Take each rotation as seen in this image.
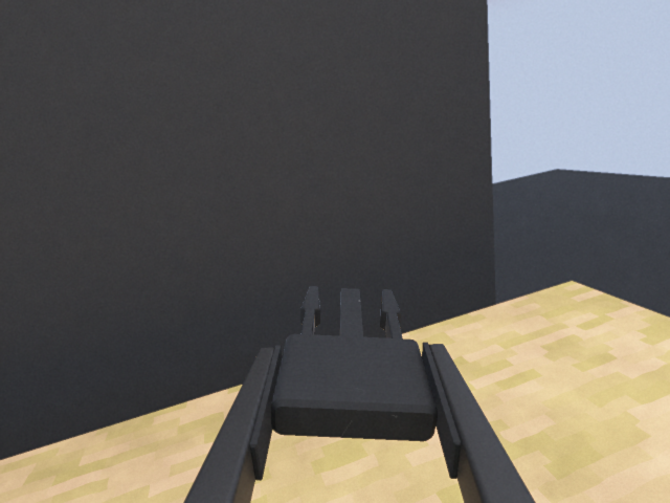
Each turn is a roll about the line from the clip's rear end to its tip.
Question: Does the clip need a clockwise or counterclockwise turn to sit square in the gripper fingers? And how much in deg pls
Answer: counterclockwise, 5 degrees
